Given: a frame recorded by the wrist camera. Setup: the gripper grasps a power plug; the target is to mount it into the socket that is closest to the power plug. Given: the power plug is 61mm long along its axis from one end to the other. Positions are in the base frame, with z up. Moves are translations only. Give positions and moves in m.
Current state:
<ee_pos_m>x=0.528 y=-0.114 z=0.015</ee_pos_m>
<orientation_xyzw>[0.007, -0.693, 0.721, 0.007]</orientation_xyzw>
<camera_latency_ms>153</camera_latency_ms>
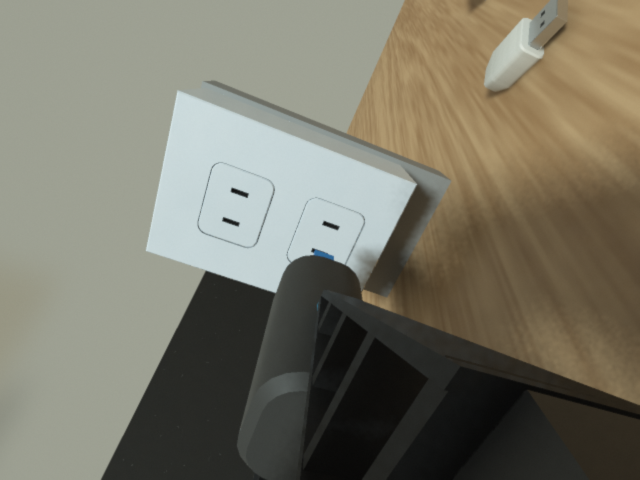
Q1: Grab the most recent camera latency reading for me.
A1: 153 ms
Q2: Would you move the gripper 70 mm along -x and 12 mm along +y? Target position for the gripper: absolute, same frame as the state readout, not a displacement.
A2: x=0.458 y=-0.102 z=0.015
